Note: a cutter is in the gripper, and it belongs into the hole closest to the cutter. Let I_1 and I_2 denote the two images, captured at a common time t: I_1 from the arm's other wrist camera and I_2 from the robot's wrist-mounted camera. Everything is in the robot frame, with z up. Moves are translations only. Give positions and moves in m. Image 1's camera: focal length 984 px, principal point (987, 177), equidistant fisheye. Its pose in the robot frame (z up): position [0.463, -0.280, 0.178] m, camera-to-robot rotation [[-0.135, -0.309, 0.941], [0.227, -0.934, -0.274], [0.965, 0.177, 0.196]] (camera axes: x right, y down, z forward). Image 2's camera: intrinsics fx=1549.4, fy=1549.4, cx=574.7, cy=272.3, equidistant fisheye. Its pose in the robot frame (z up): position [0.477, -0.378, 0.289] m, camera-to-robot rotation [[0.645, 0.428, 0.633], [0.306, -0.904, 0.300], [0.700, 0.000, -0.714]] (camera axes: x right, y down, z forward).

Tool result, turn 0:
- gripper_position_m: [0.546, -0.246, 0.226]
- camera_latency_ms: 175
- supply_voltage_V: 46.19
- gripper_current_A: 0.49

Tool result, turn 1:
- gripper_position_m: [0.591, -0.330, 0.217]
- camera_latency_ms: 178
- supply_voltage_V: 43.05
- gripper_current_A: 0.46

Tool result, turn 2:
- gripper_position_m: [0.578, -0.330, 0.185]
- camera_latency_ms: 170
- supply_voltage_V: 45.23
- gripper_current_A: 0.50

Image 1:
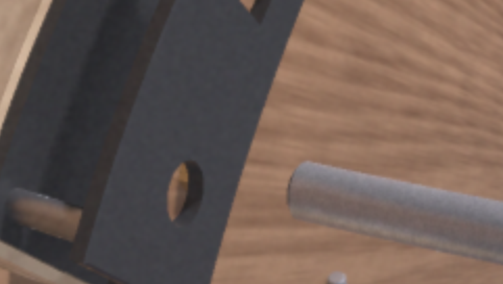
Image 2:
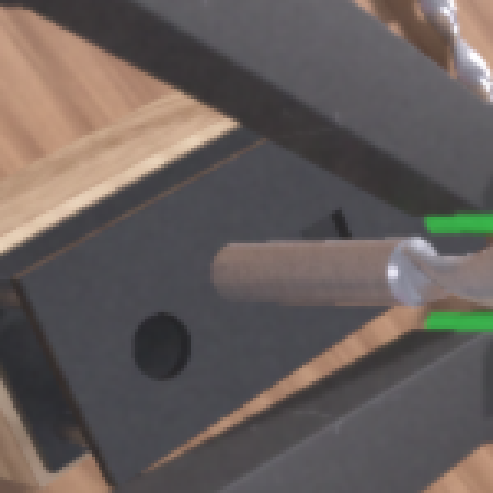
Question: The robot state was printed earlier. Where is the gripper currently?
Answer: [0.578, -0.330, 0.185]
